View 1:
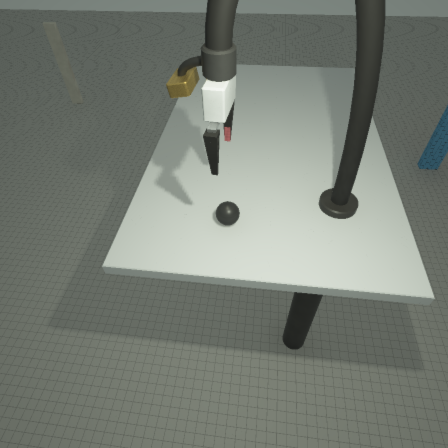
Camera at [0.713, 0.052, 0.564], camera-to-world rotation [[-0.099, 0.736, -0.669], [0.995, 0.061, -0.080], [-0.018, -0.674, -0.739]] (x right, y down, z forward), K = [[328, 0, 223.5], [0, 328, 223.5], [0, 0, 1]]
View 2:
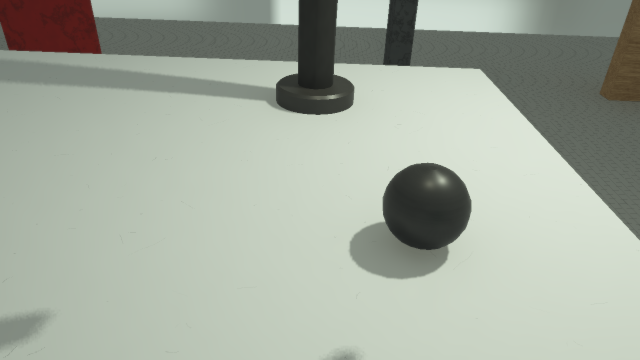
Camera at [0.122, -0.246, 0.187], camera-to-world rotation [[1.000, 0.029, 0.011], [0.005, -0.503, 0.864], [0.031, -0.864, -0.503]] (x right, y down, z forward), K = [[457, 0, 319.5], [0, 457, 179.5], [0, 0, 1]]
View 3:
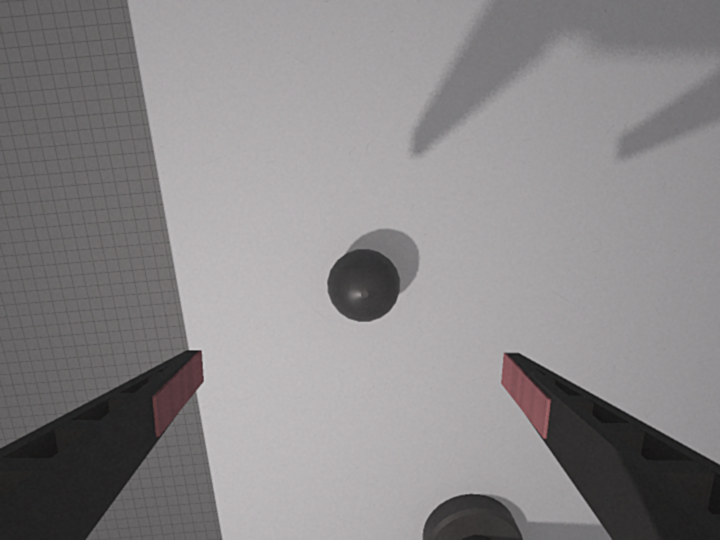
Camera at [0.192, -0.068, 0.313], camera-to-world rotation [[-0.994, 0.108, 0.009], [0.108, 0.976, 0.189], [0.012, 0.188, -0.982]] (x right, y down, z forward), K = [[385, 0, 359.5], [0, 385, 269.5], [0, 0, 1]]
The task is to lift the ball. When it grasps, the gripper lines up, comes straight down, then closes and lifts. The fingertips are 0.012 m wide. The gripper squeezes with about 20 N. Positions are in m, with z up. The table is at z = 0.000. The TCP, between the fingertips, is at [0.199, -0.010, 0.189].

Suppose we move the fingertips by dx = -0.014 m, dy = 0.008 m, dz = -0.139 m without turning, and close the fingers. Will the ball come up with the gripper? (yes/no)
no

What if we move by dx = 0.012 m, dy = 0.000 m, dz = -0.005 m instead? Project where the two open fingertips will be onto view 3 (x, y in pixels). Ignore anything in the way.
[175, 363] and [463, 365]

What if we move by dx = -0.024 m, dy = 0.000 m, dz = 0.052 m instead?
[222, 459] and [705, 461]

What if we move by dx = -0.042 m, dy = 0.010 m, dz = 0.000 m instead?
[328, 379] and [622, 381]

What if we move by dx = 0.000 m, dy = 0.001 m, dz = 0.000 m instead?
[204, 369] and [502, 371]

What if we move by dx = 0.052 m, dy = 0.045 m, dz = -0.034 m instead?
[137, 439] and [364, 440]

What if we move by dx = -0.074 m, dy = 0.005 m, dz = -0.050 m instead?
[402, 313] and [619, 315]

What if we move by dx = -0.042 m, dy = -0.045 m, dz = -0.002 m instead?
[308, 220] and [621, 224]

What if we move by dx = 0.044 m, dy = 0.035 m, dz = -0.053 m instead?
[170, 394] and [378, 395]
